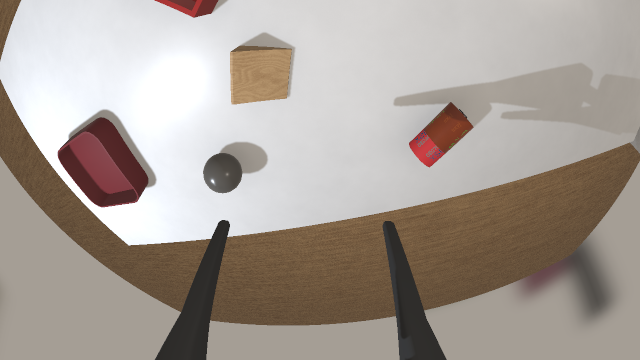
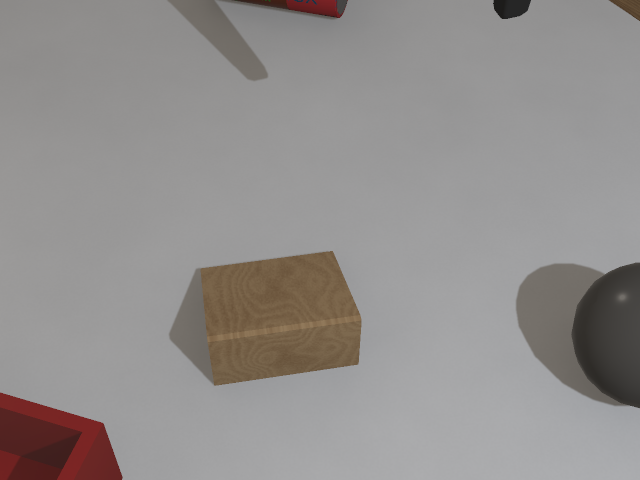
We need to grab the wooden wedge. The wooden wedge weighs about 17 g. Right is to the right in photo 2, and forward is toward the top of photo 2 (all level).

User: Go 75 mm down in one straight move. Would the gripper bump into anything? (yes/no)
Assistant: no
